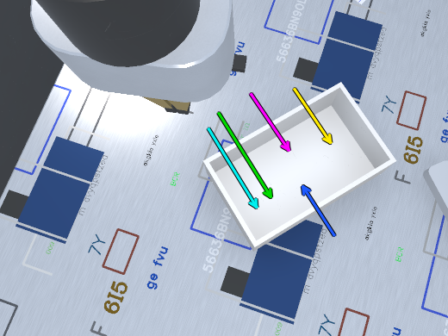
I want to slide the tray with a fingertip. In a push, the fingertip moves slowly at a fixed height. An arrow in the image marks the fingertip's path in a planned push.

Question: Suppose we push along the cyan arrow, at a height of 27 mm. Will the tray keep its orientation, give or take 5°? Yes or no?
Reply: No
